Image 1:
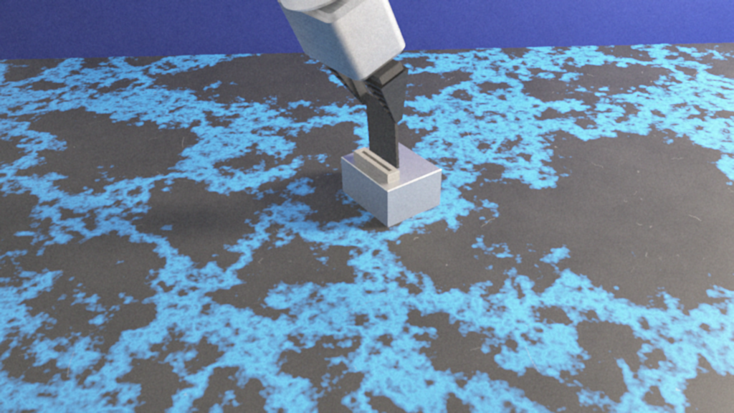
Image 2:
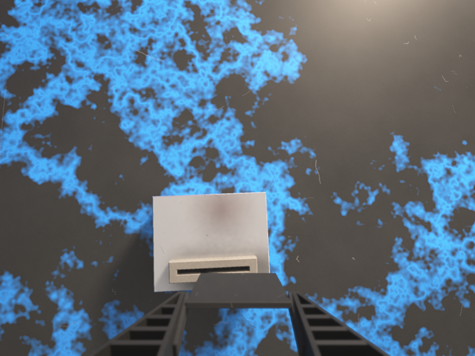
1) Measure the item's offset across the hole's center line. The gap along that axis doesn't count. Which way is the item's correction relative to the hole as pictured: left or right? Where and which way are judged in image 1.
Left
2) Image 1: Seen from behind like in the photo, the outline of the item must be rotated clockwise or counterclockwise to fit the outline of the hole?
counterclockwise
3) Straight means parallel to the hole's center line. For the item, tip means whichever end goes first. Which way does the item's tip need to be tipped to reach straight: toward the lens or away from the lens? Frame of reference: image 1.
Away from the lens, by 2°.
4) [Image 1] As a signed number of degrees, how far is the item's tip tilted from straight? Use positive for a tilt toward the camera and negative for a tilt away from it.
+2°
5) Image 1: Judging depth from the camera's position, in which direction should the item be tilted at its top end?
Toward the camera's position
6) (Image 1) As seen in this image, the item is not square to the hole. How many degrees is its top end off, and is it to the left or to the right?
2 degrees, to the left
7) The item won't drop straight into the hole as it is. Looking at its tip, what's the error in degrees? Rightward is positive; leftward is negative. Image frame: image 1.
+2°
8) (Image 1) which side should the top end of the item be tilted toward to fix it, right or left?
right
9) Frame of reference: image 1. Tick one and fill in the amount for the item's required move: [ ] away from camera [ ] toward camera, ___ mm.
Away from camera, 11 mm
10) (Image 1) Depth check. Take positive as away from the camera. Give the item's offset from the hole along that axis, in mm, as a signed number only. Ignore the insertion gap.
-11
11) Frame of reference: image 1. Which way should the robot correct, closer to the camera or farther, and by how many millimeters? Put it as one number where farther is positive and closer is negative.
+11 mm
